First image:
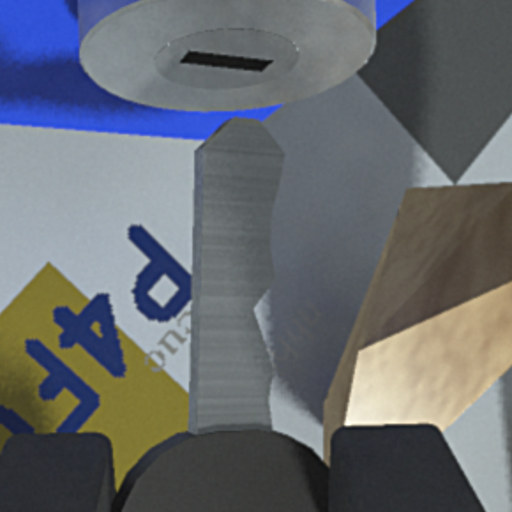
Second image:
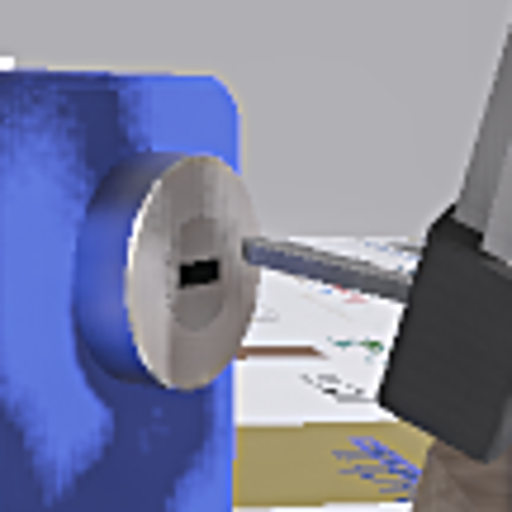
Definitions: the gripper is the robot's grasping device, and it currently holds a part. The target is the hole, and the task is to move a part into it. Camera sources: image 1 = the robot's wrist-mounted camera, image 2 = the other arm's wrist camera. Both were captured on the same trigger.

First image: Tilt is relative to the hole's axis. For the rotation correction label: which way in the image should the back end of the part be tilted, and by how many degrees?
Right, 3°

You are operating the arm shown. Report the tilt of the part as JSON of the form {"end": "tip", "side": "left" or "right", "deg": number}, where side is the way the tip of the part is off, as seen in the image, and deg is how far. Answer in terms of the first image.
{"end": "tip", "side": "right", "deg": 3}

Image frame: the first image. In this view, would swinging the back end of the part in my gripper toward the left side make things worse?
Yes

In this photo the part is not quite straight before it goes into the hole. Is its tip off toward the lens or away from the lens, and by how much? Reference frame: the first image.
Toward the lens, 7°

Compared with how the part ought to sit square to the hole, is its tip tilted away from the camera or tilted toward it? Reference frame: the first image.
Toward it

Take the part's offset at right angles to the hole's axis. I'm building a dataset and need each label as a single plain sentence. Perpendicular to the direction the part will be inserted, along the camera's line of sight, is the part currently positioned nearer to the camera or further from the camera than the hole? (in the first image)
It is positioned nearer to the camera.

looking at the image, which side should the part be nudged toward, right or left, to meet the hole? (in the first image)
left
